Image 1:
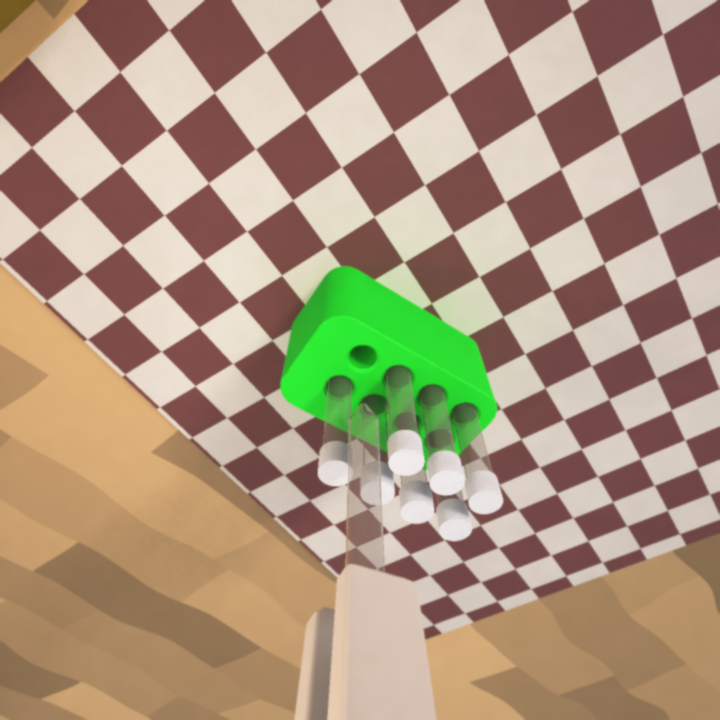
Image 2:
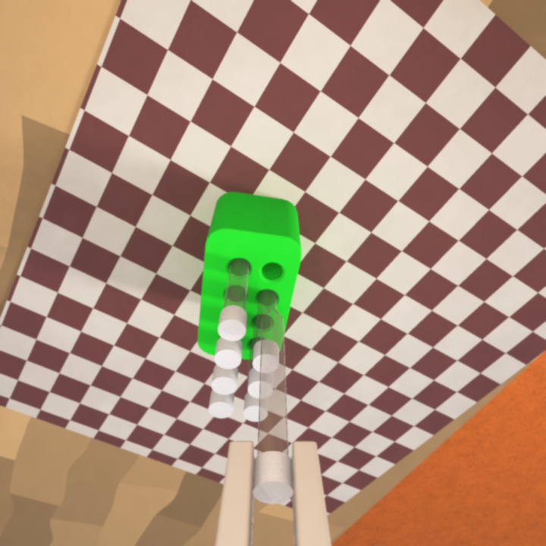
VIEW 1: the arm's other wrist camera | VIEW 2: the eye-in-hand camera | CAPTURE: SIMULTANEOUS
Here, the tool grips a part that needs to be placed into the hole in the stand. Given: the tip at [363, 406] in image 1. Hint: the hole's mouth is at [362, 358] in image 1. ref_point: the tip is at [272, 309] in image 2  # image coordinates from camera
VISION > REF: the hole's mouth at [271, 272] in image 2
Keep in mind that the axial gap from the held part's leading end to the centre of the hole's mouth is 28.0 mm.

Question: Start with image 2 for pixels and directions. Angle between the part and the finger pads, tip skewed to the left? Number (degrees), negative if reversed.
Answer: 0

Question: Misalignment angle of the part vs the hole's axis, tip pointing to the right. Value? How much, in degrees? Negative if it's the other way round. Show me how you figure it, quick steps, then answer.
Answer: Tip at [272, 309]
50 mm back along its center line: [272, 403]
If it were straight, that would be at [272, 403]
The difference has a component of 0.3 px to the right
At about 3.07 px/mm, that's 0.3 / 3.07 = 0.1 mm
Its tail end leans asin(0.1 / 50) = 0° that way
Answer: 0
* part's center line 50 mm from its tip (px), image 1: [364, 529]
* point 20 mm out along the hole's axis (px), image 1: [363, 391]
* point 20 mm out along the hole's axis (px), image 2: [271, 297]
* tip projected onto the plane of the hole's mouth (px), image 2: [272, 272]
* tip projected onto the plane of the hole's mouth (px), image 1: [363, 358]

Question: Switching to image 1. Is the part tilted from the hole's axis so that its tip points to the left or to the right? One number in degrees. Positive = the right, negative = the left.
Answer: 0
